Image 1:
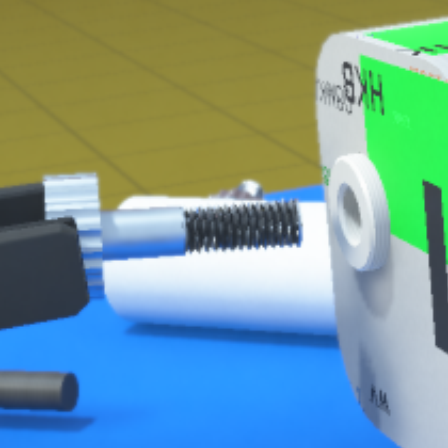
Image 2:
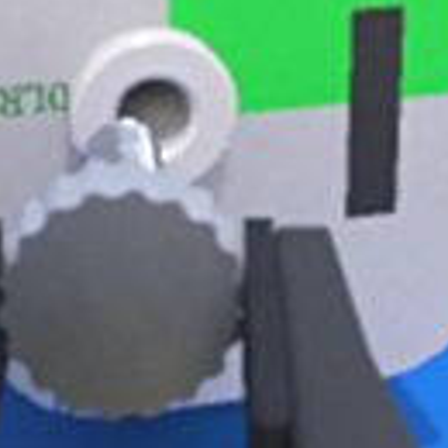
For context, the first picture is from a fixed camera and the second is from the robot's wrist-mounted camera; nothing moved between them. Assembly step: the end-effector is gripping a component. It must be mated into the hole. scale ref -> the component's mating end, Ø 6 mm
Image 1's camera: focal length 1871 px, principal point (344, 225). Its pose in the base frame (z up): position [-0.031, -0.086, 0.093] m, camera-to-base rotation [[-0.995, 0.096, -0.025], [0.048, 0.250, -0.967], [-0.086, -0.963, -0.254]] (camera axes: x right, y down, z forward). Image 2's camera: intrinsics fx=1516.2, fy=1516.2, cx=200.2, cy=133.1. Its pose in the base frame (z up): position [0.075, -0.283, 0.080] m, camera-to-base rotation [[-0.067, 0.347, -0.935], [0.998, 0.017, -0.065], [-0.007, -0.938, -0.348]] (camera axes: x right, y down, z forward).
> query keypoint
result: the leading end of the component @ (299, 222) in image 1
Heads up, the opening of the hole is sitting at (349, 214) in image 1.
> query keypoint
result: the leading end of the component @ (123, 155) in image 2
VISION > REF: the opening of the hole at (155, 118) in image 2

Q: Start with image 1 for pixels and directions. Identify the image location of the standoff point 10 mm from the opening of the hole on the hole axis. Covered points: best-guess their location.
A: (267, 229)

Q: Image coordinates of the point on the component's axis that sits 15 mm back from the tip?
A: (169, 231)

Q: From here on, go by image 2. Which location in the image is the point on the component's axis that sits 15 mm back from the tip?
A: (123, 224)

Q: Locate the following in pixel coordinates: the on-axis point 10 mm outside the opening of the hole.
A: (187, 162)

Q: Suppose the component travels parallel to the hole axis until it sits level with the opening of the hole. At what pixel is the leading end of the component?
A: (110, 133)

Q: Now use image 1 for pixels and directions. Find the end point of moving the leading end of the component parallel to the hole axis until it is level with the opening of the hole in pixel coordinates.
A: (338, 215)

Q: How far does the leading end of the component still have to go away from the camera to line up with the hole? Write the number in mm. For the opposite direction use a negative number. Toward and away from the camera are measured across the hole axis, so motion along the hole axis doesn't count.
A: -4

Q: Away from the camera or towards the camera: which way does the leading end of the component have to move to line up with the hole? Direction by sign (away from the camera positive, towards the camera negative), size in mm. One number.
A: -4

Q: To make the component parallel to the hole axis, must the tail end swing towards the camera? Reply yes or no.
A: yes

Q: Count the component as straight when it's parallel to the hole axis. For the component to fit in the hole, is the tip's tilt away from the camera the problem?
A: No

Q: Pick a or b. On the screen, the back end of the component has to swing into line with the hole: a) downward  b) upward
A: a

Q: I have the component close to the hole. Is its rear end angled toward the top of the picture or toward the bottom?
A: Top
